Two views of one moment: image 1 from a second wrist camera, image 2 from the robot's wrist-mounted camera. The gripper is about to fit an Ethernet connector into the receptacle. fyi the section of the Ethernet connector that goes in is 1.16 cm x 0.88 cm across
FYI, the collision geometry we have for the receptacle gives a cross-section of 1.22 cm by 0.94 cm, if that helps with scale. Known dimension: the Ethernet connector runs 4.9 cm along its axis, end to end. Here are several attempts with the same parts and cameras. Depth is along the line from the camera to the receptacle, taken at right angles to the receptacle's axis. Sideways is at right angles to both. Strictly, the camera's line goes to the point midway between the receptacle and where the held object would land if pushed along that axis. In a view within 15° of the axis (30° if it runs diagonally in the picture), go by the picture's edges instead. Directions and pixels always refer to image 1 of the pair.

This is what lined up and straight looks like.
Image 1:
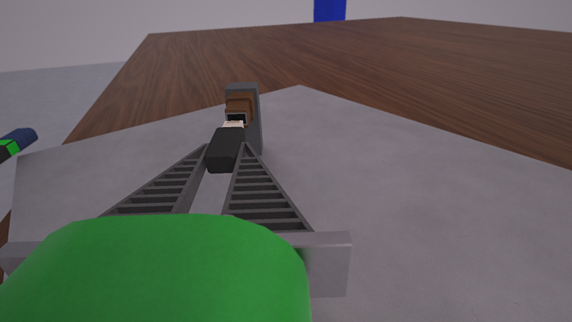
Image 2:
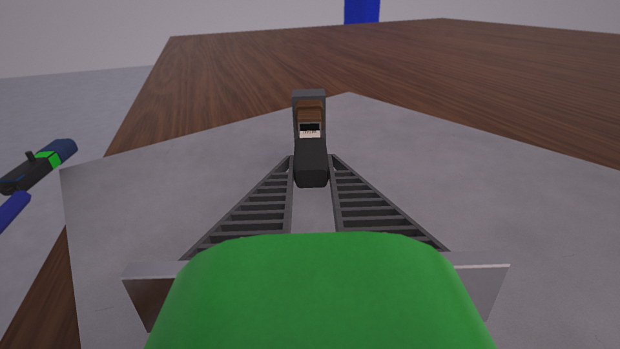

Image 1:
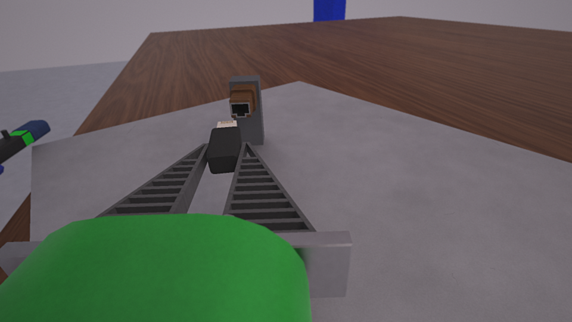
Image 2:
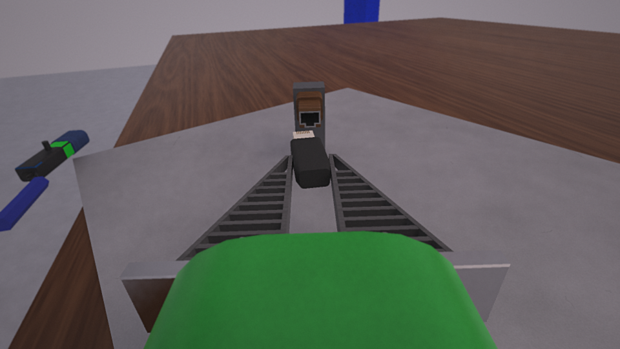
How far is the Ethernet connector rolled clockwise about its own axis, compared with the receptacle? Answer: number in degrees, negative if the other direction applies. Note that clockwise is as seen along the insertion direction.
0

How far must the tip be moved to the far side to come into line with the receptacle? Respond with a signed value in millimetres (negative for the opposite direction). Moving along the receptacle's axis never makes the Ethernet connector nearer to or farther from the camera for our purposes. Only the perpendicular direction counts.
-3

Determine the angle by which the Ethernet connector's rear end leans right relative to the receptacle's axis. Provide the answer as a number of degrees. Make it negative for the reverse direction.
+6
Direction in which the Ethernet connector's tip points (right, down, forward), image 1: [-0.13, -0.50, 0.85]

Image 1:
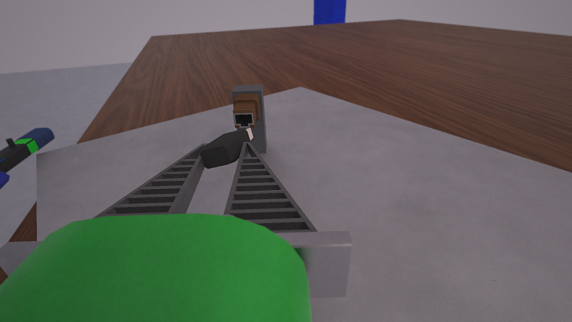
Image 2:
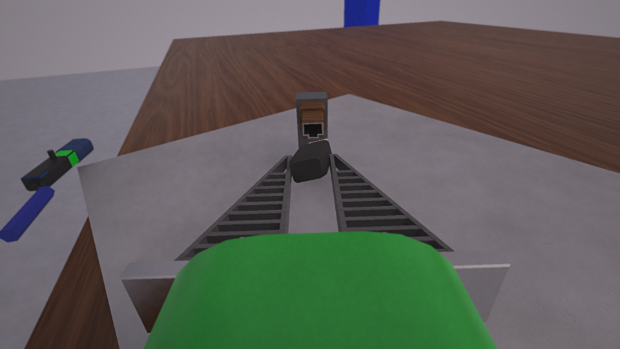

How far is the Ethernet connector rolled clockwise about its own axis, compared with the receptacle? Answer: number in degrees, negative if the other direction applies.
-14

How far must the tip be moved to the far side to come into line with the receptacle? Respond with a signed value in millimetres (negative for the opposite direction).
+1

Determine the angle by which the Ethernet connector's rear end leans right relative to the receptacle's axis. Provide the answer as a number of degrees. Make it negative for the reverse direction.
-13
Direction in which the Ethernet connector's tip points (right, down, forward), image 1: [0.15, -0.32, 0.94]

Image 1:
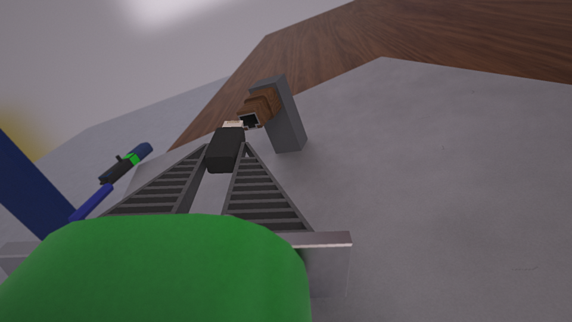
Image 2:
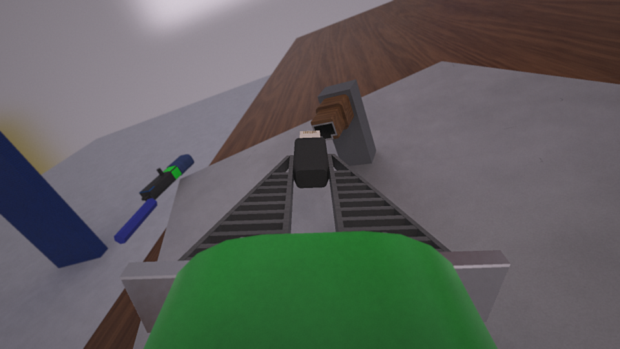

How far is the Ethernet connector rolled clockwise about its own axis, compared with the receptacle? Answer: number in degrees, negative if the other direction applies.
+18

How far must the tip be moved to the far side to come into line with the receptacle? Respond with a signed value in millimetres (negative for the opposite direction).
-5

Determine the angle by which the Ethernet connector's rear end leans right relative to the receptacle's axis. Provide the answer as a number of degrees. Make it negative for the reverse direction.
+11
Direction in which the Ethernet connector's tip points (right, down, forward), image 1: [-0.01, -0.51, 0.86]

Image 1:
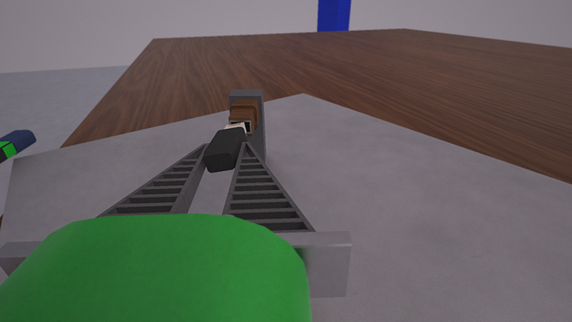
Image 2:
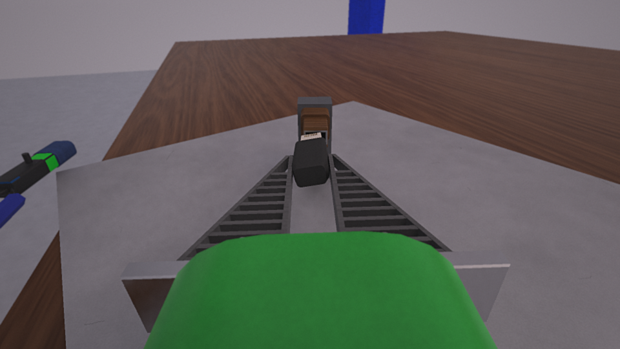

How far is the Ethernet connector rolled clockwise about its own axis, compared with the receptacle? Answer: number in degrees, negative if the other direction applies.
-10

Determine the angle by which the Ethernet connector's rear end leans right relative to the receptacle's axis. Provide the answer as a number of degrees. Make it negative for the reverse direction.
-2
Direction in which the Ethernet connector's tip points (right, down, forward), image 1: [0.02, -0.45, 0.89]

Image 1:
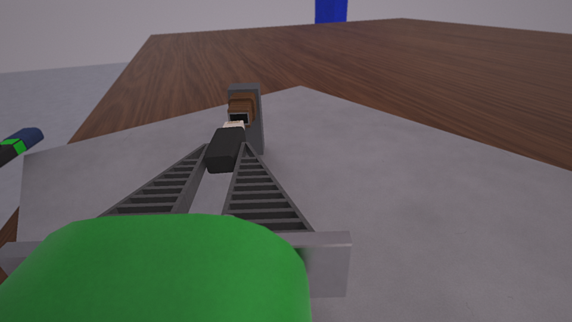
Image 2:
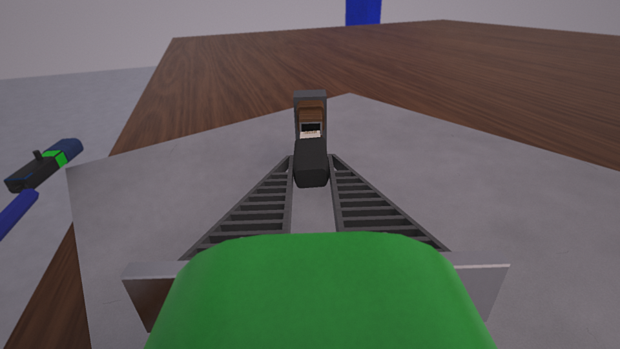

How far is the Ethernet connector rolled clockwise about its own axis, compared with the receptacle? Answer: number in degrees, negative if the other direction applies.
-3

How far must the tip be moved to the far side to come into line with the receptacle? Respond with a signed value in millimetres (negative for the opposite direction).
+1

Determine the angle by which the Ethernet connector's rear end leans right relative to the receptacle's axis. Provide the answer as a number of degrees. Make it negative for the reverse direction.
0
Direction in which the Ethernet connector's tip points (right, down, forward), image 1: [0.00, -0.50, 0.87]
